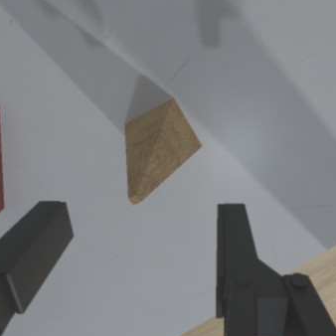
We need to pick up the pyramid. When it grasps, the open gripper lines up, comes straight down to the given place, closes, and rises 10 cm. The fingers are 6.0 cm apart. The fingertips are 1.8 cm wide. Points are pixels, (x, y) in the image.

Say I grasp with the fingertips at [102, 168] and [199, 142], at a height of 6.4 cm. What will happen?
It's held firmly, and lifts cleanly.
